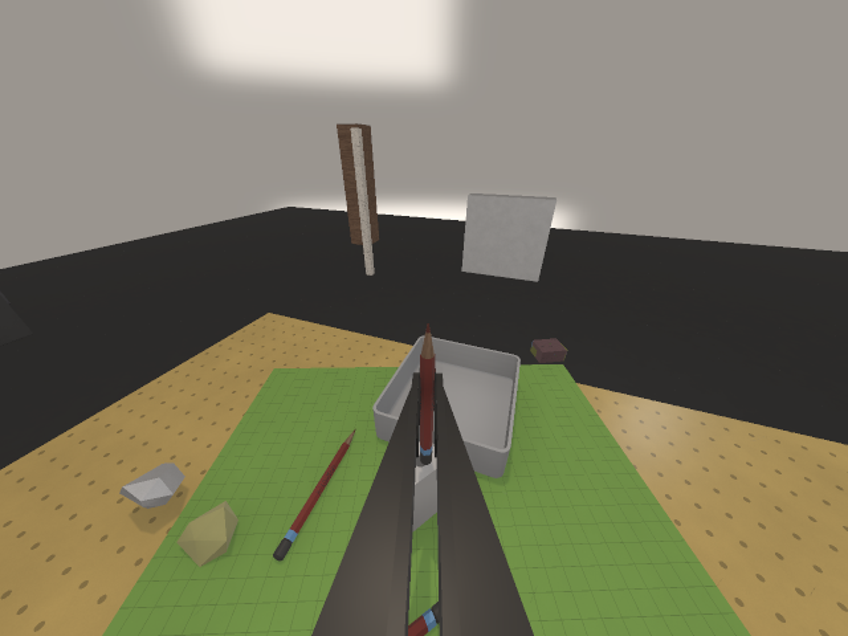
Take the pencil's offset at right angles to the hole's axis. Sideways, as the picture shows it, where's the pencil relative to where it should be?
Too far right

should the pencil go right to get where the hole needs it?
no

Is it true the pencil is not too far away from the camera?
Yes
